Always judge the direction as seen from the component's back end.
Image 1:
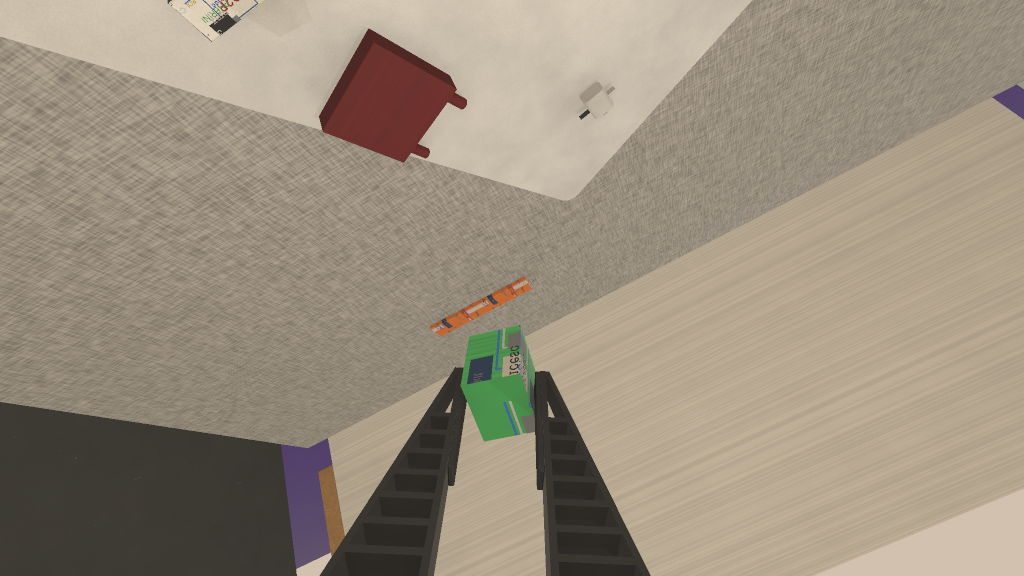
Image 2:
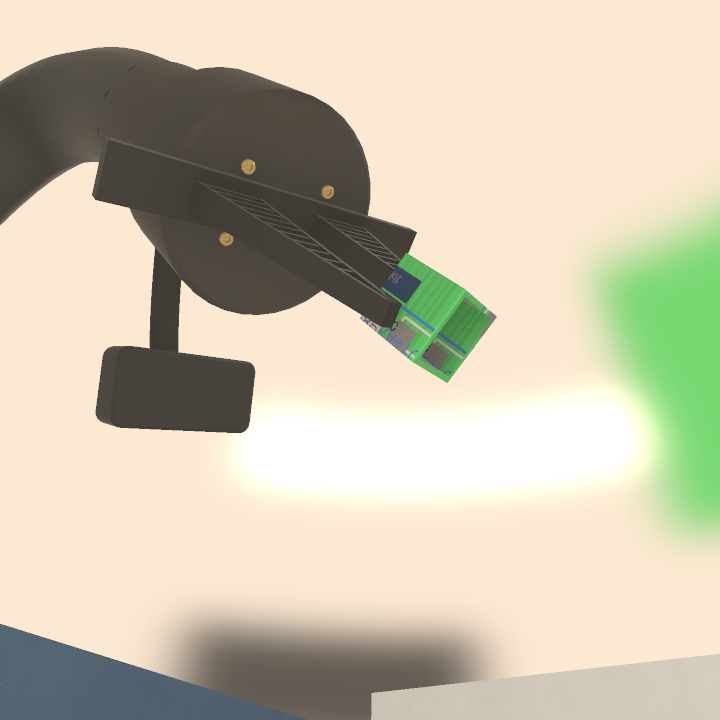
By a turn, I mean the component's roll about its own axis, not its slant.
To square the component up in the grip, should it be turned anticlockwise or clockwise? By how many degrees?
Clockwise, 18°

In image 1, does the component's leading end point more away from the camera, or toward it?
Away

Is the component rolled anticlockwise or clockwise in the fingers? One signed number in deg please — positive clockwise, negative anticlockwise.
-18
